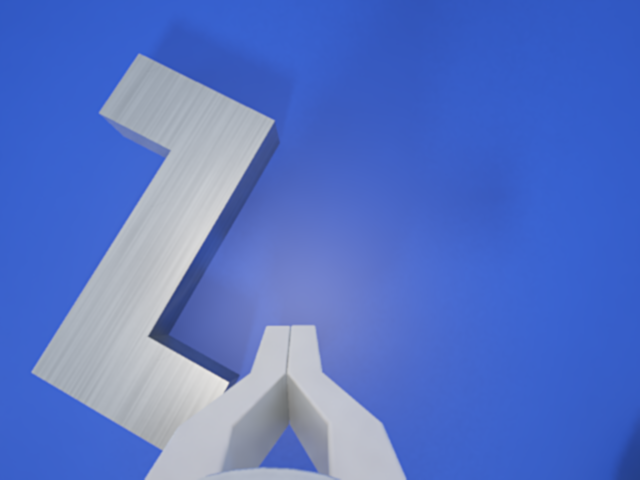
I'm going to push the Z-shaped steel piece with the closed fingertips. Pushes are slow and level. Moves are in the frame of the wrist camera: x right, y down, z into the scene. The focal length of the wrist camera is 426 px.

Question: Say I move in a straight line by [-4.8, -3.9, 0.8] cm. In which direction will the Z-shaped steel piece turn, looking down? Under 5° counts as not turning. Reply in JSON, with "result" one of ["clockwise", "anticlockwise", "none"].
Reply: {"result": "none"}
